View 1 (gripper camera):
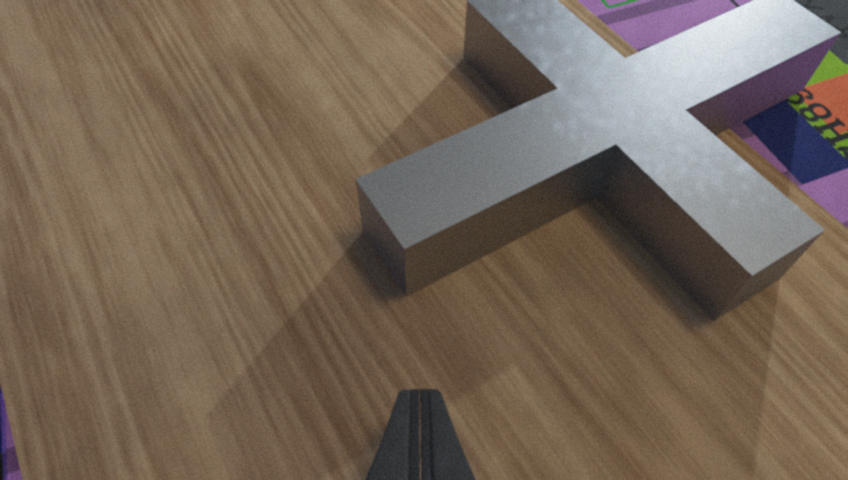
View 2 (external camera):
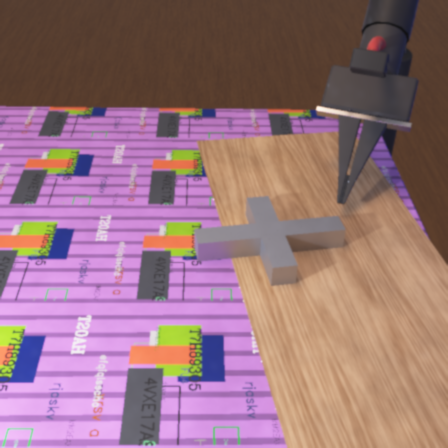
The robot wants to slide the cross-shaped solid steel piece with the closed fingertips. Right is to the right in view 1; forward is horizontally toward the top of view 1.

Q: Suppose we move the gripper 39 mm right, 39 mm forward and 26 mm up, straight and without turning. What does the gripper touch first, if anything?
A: Nothing

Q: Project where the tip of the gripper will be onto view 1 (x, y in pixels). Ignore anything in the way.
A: (585, 192)

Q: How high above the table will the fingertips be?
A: 44 mm
